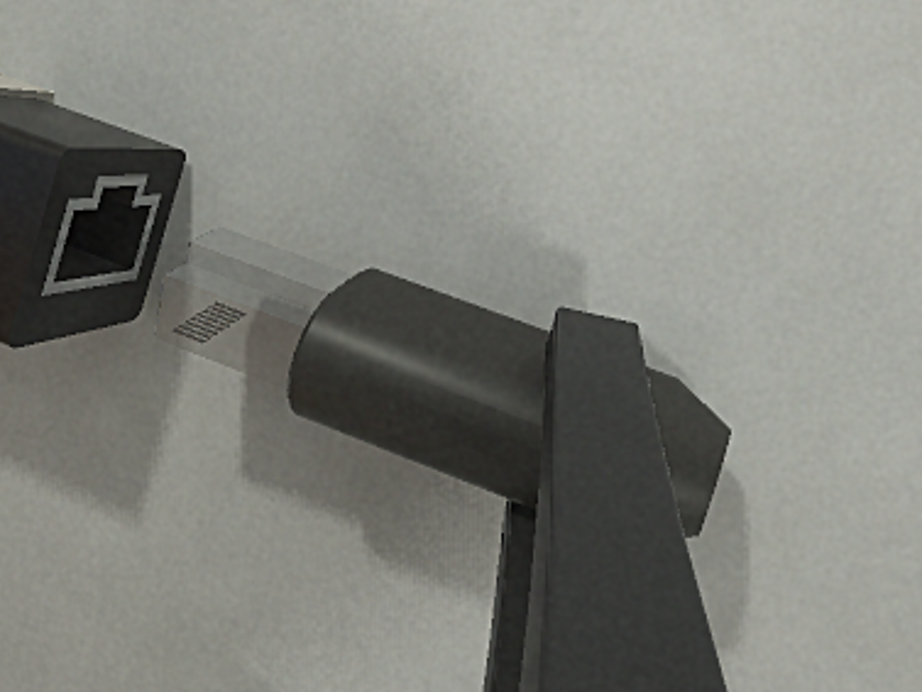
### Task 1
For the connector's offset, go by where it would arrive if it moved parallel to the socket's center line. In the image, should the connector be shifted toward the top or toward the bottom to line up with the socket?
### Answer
Toward the top
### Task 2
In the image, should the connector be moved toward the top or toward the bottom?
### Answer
Top
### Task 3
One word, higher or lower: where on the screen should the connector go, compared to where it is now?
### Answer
higher
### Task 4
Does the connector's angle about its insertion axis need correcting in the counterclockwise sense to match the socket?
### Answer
No.
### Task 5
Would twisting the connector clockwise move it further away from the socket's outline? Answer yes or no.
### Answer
No
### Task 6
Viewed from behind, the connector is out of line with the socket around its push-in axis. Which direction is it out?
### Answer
Counterclockwise
